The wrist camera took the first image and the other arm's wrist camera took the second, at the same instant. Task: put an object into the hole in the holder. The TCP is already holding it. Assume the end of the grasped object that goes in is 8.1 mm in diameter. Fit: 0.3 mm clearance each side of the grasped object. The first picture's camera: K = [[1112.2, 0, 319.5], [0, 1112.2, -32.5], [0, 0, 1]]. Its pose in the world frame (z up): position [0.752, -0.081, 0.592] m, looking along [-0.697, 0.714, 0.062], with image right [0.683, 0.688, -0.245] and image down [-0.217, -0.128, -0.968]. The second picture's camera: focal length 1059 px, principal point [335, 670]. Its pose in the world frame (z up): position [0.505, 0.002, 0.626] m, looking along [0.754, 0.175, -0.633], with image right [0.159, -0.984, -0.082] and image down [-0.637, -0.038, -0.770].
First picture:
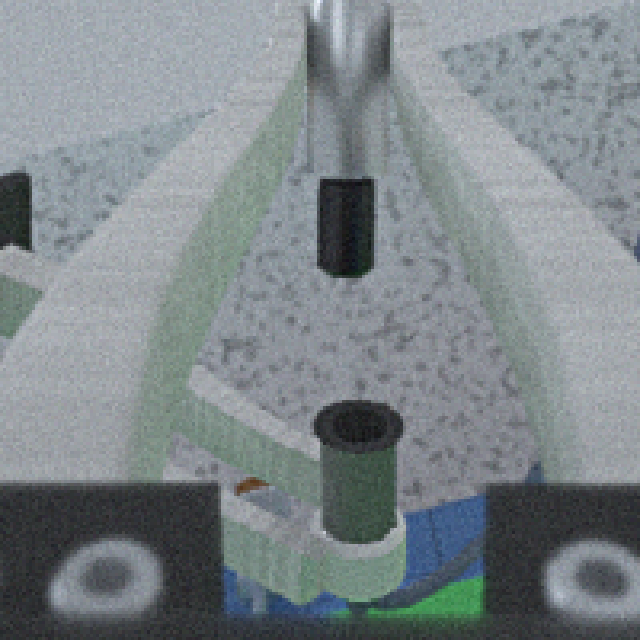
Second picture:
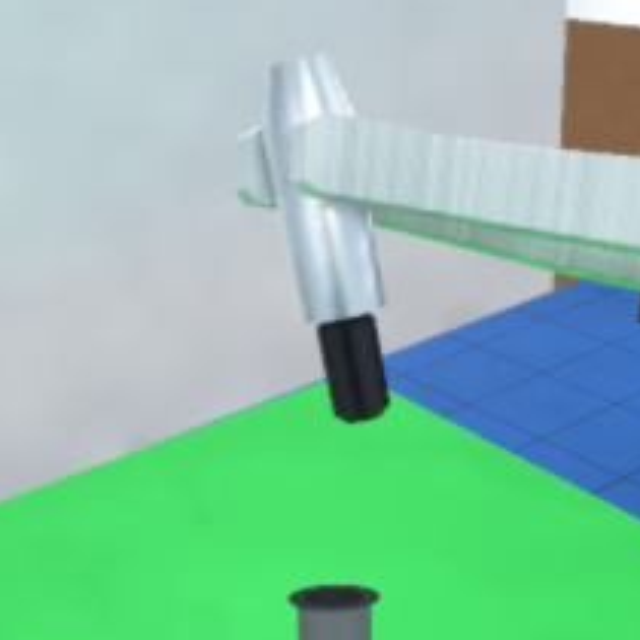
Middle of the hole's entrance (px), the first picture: [358, 425]
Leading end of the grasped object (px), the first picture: [345, 274]
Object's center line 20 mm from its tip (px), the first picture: [347, 127]
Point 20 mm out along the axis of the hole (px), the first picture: [358, 296]
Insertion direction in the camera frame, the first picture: [0.01, 0.99, 0.17]
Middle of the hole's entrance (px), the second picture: [333, 597]
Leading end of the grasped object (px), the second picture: [363, 417]
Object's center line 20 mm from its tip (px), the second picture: [334, 265]
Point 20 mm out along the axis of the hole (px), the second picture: [330, 459]
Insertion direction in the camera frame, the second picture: [0.03, 0.94, 0.35]
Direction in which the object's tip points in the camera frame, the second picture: [0.20, 0.88, 0.43]
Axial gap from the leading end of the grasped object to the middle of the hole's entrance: 25.5 mm
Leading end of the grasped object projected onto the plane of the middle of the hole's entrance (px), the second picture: [365, 595]
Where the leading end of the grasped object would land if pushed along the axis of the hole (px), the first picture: [346, 443]
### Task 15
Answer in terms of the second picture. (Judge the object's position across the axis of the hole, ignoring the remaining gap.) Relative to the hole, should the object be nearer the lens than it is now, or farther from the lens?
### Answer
Nearer
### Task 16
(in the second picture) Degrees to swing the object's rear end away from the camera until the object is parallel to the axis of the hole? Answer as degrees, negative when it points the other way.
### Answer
5
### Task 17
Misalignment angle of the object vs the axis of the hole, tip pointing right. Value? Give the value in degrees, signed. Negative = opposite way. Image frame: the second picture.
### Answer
10
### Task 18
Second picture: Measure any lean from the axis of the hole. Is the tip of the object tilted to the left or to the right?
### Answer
The tip is tilted to the right.
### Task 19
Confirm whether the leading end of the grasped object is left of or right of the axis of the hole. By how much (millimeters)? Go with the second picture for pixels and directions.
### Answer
Right, 4.7 mm
